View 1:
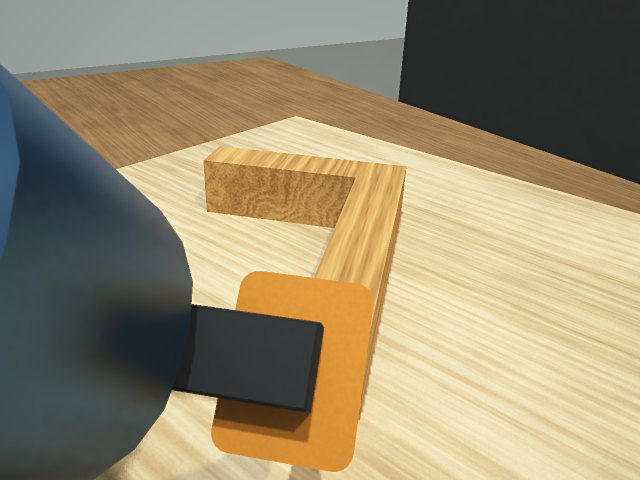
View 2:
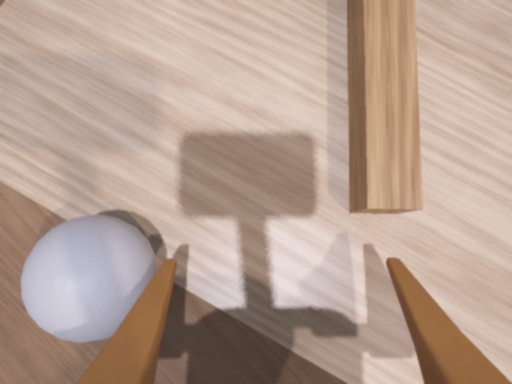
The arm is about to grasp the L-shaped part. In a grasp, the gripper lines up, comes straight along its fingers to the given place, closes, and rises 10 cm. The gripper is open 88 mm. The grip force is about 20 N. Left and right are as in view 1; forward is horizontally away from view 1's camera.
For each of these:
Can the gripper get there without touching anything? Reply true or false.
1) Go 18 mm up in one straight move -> true
